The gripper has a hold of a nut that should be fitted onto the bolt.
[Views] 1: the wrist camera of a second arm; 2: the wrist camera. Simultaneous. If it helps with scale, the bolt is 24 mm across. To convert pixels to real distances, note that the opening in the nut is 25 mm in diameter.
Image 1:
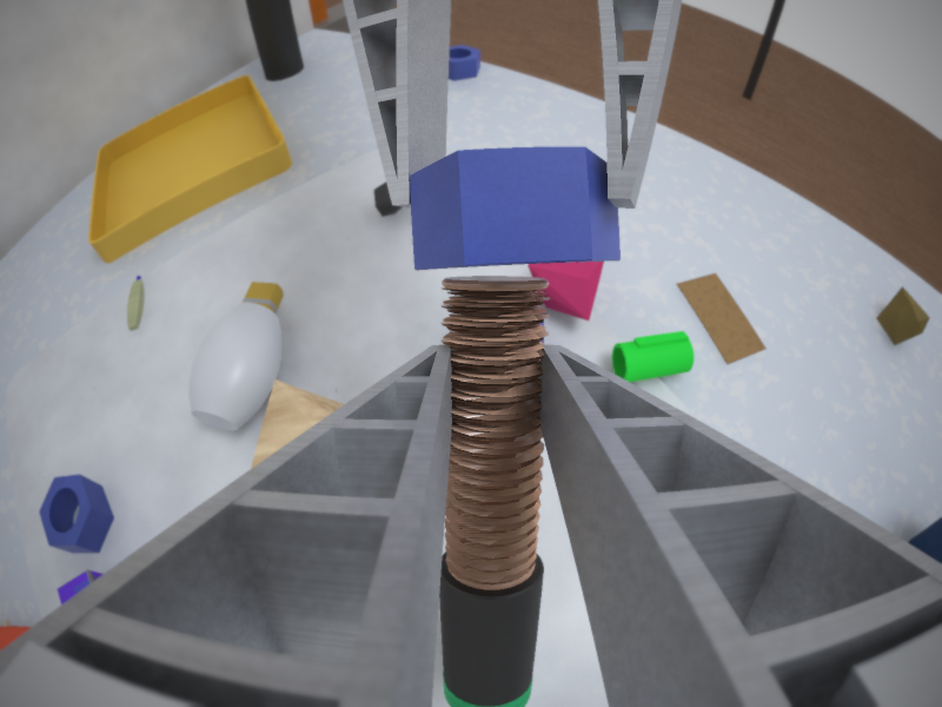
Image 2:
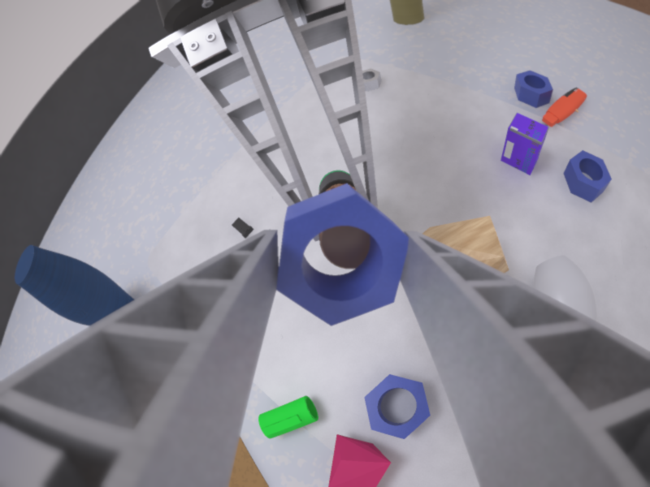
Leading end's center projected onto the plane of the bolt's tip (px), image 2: (336,240)
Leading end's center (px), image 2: (336,243)
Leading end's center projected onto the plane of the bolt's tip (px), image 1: (519,278)
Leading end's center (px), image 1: (519,264)
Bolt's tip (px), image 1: (495,278)
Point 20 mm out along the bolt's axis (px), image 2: (355,260)

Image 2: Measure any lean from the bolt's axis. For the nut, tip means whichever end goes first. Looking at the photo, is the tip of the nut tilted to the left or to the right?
To the left.

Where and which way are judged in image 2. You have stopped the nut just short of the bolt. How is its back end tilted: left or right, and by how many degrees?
Right, 4°
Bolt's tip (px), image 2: (350,241)
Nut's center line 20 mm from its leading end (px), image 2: (342,264)

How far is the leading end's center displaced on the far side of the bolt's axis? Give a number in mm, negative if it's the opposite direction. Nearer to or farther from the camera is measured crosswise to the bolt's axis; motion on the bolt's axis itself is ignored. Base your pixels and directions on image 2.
-1

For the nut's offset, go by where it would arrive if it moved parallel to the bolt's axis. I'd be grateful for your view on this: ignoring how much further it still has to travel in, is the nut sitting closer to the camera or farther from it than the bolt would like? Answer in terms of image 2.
closer
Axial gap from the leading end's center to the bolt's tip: 3 mm
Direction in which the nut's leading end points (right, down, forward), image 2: [-0.07, -0.33, 0.94]

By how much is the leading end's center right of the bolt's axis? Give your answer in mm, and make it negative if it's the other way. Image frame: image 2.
-5

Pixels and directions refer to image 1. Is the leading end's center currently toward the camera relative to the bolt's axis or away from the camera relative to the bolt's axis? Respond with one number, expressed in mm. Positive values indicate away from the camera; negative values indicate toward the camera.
-2

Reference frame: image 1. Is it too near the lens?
Yes

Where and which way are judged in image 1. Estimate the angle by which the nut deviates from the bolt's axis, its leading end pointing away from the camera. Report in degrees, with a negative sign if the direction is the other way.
-2

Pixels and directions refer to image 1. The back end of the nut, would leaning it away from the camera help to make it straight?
No
